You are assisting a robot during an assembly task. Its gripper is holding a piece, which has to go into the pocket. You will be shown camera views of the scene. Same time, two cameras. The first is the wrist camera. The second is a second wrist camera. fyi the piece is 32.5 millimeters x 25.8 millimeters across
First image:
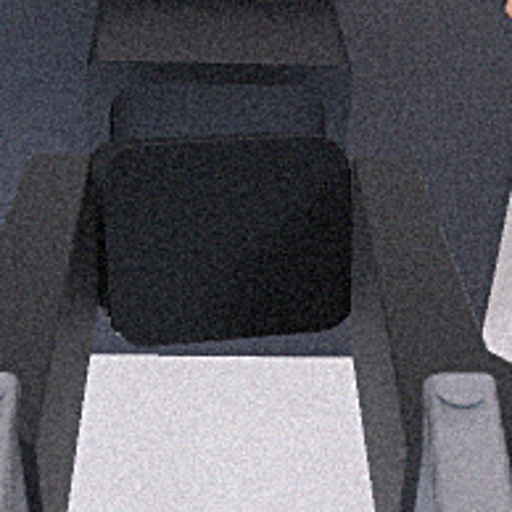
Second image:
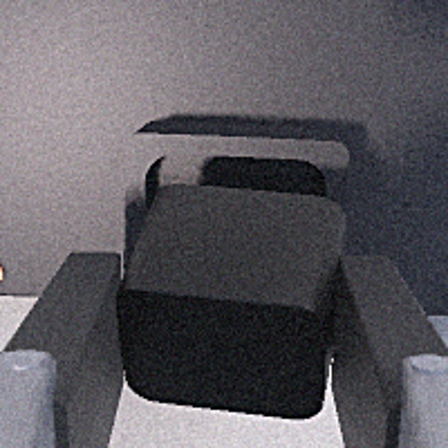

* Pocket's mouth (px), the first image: [216, 159]
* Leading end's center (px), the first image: [196, 222]
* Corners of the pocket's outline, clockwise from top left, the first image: [109, 82], [329, 87], [315, 231], [111, 228]
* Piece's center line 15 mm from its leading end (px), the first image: [215, 232]
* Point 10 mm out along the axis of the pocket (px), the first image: [217, 194]
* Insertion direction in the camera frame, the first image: [-0.05, -0.55, 0.83]
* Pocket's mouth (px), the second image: [234, 229]
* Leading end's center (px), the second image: [251, 248]
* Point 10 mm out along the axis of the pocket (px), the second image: [232, 239]
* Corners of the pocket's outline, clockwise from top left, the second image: [145, 153], [328, 161], [320, 303], [142, 295]
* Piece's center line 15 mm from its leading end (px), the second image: [233, 308]
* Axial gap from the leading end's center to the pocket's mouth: 17.6 mm
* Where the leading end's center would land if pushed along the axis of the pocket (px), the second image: [251, 228]
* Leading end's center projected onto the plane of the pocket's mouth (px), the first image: [196, 160]
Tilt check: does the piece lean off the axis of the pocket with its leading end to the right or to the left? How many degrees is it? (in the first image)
Left, 10°
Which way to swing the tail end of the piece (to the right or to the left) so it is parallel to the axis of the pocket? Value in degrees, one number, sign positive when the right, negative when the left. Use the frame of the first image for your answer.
-10
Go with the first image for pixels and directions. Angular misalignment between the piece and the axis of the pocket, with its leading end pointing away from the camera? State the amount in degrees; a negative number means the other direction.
+30
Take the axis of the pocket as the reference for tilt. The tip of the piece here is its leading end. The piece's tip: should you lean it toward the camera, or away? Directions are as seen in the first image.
toward
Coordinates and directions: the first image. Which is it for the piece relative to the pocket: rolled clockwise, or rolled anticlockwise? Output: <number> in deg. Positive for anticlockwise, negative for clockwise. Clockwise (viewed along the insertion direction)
+2
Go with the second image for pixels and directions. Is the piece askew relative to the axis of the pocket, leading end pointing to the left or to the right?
Right
